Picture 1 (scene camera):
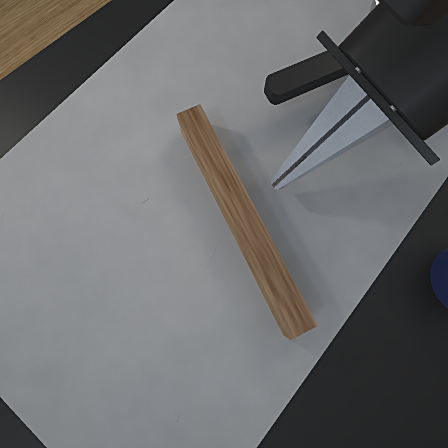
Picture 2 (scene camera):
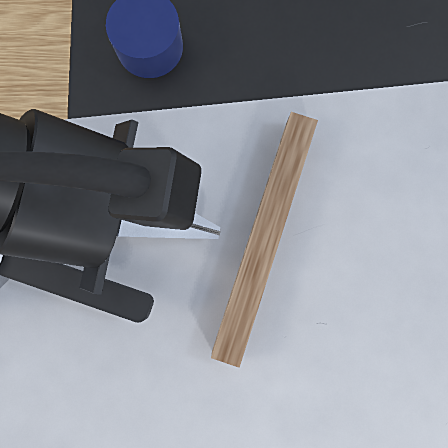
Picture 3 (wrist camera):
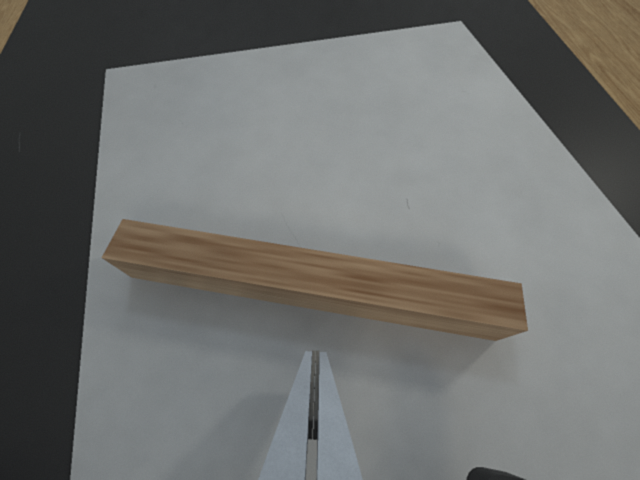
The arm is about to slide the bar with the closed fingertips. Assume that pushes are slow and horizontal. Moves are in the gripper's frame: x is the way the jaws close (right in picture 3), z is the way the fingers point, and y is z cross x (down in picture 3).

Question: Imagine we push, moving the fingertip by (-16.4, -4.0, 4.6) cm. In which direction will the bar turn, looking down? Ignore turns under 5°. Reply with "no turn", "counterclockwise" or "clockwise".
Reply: no turn
